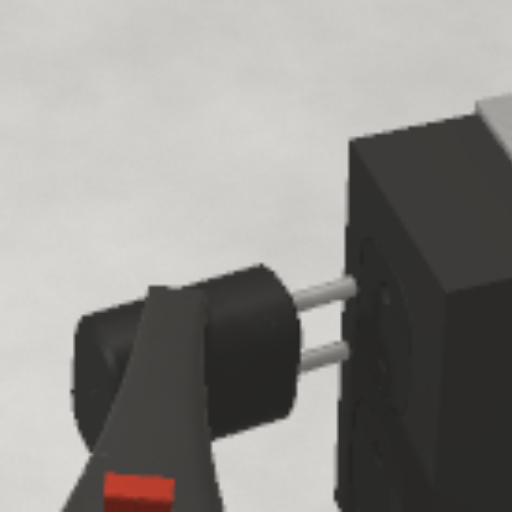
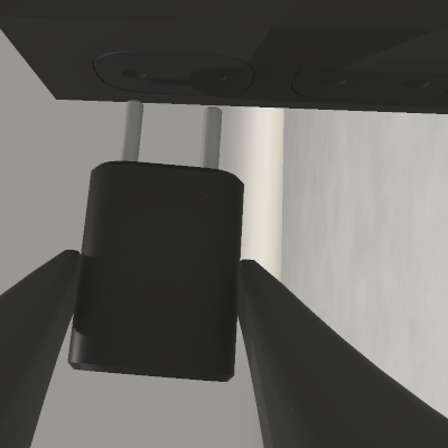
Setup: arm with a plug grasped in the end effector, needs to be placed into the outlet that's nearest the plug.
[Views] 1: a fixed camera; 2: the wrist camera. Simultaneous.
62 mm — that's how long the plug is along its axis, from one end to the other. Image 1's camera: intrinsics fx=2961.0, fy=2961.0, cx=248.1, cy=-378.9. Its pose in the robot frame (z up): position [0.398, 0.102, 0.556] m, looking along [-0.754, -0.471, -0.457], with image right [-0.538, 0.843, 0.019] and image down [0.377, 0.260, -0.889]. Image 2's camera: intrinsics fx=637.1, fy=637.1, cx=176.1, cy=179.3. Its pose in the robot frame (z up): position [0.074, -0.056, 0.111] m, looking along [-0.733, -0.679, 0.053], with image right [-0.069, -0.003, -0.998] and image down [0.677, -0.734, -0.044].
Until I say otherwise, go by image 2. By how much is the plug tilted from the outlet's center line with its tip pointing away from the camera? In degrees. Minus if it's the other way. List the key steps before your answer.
If it were straight, the plug would be seen about 74° from end-on
It's seen about 67° from end-on
Its tail end leans 74 - 67 = 7° nearer to the camera, so its tip points further from the camera
So: 7
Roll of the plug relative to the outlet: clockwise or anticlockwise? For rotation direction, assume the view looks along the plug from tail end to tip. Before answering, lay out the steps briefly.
Across its tip, its midline runs from (126, 101) to (221, 110)
Matched to the outlet, that would run from (126, 103) to (222, 108)
So it's rolled about 4° clockwise
So: clockwise
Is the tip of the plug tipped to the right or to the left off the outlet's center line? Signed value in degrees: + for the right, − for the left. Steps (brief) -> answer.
Tip at (174, 106)
50 mm back along its center line: (155, 316)
If it were straight, that would be at (162, 317)
The difference has a component of 6.7 px to the left
At about 4.46 px/mm, that's 6.7 / 4.46 = 1.5 mm
Its tail end leans asin(1.5 / 50) = 2° that way, so its tip points to the right
So: 2
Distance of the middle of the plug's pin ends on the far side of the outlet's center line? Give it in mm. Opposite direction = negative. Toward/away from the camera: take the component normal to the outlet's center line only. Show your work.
Image 2: tip at (174, 106), outlet at (174, 75)
Image 1: tip at (350, 317), outlet at (383, 325)
Let g be the gap along the axis, d the offset away from image 2's camera, and s the offset to the right in image 2
s ≈ 0.4 mm
In image 2 it looks 7.3 mm out along the axis: 0.95 g + 0.32 d = 7.3
In image 1 it looks -3.4 mm across the axis (down is positive): -0.73 d + 0.68 s = -3.4
Solving: g = 6.0 mm, d = 5.0 mm
So: 5.0
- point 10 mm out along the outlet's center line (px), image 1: (341, 335)
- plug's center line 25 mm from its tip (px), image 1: (249, 348)
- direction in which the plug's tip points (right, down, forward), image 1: [0.89, -0.17, 0.42]
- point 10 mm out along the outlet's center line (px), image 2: (171, 116)
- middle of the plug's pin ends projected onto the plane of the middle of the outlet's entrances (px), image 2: (175, 82)
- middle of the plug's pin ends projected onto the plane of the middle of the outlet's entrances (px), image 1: (375, 311)
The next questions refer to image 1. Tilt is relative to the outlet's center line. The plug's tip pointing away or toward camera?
away
